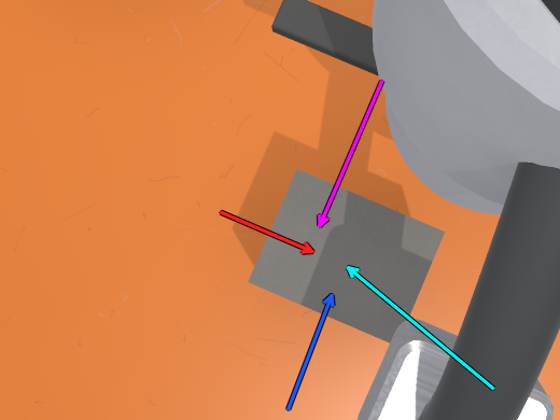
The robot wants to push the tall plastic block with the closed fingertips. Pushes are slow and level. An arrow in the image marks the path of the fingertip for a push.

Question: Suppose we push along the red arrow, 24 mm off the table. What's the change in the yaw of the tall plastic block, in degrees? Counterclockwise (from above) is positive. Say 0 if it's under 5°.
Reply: 0
